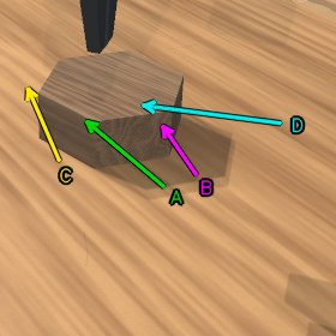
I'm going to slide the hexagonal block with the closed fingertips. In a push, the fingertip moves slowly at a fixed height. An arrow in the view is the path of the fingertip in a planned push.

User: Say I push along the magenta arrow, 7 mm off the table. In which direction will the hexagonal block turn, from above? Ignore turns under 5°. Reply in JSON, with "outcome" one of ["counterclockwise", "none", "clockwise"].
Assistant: {"outcome": "counterclockwise"}
